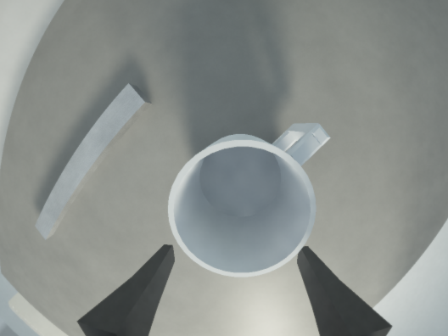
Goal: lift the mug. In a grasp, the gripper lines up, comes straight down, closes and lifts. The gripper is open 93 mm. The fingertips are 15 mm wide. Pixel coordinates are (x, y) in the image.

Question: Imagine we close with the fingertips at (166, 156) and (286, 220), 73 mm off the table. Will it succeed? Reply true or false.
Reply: false
